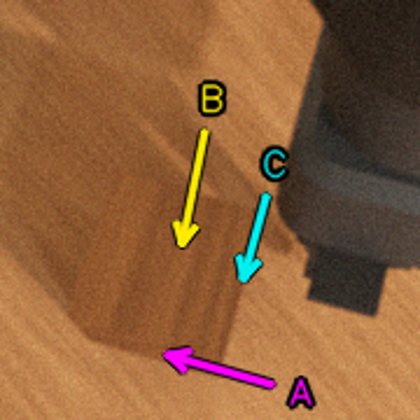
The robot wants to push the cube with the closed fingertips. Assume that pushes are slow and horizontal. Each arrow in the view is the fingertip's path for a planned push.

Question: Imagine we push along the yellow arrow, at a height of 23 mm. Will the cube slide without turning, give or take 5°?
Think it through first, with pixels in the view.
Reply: The push goes from [204, 132] to [182, 243].
In the view, it goes mostly down.
The center of mass is at [170, 281]. Projected to the push's height, it's at [171, 286].
The push's line passes through the center of mass.
Pushing down, through the center of mass, slides it with almost no turn.
Answer: Yes
